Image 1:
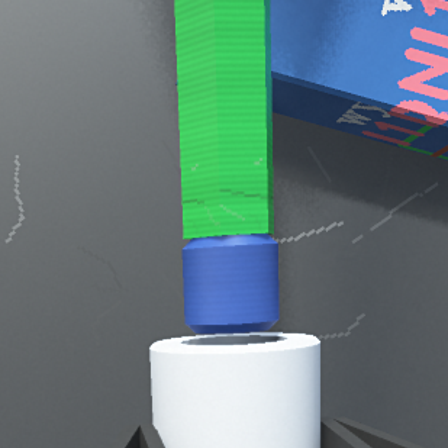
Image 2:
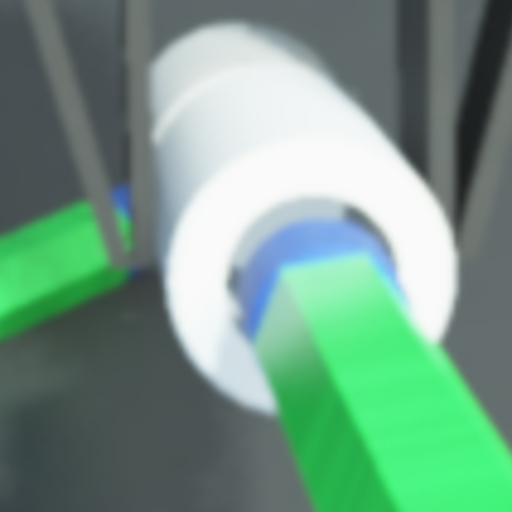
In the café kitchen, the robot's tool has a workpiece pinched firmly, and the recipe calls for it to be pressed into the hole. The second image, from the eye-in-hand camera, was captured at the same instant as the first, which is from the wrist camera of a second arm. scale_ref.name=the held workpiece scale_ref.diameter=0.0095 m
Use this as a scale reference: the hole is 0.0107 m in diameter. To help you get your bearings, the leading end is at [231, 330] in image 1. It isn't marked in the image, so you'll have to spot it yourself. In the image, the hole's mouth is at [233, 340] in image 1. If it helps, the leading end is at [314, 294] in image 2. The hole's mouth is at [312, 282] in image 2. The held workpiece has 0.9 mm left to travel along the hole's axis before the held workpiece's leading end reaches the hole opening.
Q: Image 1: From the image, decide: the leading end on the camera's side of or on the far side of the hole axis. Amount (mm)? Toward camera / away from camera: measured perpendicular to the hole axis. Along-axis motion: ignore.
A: 0 mm
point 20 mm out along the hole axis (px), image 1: [228, 131]
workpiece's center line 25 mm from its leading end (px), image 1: [224, 66]
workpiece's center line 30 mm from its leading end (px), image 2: [388, 435]
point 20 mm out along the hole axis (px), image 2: [356, 367]
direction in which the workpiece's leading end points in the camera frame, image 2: [-0.10, -0.36, 0.93]
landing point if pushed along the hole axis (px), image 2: [313, 290]
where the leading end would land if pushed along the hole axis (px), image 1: [232, 339]
